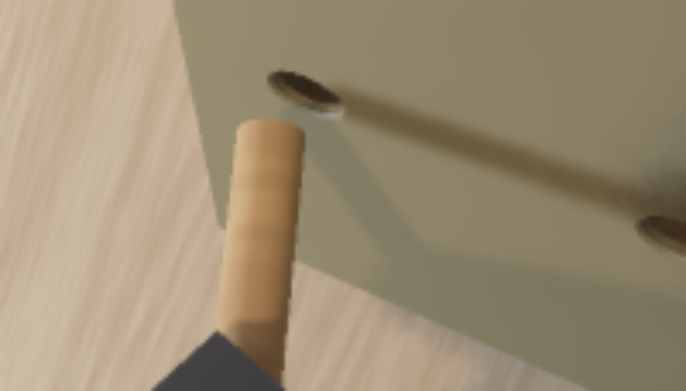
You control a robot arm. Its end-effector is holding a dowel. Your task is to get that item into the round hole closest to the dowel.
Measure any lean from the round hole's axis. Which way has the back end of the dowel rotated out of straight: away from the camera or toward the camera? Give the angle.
Toward the camera, 6°
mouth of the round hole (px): (305, 95)
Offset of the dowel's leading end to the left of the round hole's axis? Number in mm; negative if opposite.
1.1
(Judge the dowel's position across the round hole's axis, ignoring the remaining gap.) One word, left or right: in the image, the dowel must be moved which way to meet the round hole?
right
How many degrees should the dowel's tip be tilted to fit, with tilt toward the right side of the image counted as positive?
21°
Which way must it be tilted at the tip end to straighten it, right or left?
right
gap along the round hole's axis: 6.1 mm
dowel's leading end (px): (271, 134)
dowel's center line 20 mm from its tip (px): (253, 311)
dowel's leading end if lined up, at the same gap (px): (278, 142)
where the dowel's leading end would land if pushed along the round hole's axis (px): (298, 87)
